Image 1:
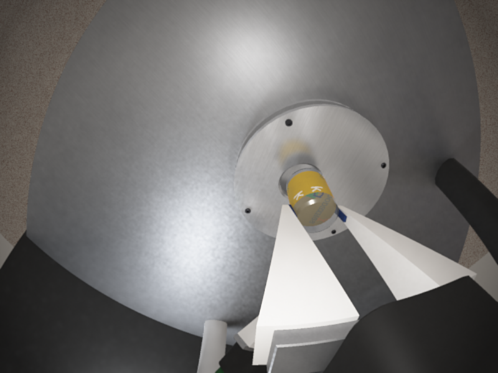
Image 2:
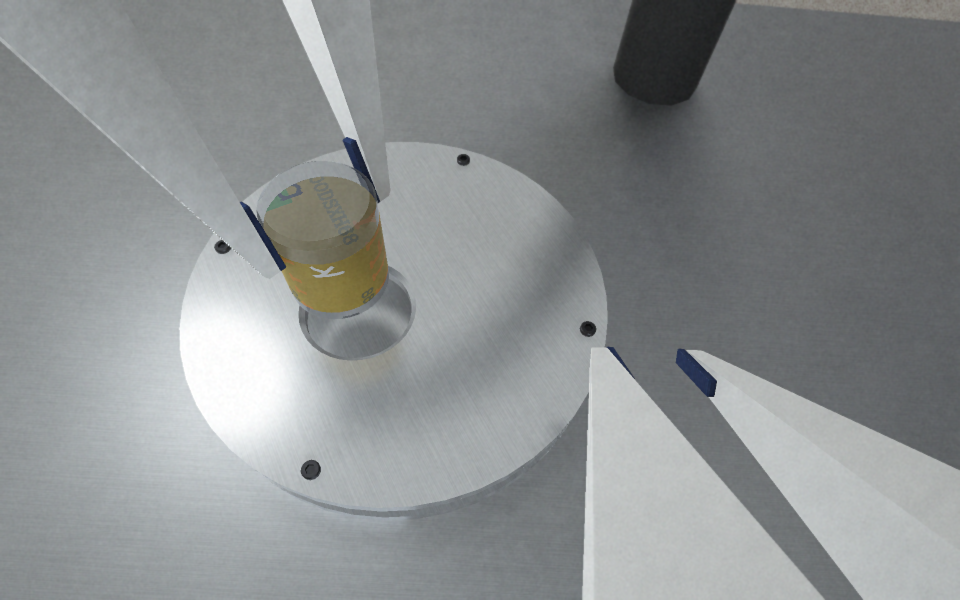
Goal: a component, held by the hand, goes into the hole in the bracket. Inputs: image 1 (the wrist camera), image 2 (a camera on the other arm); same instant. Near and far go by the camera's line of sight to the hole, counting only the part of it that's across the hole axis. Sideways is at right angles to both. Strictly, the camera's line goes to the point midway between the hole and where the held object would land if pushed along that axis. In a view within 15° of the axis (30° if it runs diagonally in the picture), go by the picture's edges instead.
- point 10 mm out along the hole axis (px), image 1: (303, 189)
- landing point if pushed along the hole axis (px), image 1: (302, 177)
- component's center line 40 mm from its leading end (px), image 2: (320, 211)
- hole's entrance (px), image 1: (301, 183)
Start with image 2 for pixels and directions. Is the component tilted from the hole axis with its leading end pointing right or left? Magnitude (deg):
0.0 deg
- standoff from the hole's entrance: 12 mm
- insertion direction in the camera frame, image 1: [0.01, -0.59, 0.81]
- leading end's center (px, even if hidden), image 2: (341, 279)
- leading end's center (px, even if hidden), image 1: (305, 183)
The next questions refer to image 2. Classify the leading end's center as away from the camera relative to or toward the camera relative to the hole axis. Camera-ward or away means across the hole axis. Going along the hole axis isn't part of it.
away
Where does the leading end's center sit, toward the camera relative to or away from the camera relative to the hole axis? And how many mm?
away, 7 mm
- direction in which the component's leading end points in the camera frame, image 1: [0.01, -0.59, 0.81]
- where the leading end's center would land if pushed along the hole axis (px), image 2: (346, 295)
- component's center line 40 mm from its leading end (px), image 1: (315, 213)
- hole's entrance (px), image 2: (358, 307)
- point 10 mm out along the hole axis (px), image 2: (354, 294)
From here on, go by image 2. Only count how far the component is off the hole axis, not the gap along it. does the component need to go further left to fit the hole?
no
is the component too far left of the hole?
yes
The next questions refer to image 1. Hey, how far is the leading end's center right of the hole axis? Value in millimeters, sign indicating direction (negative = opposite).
4
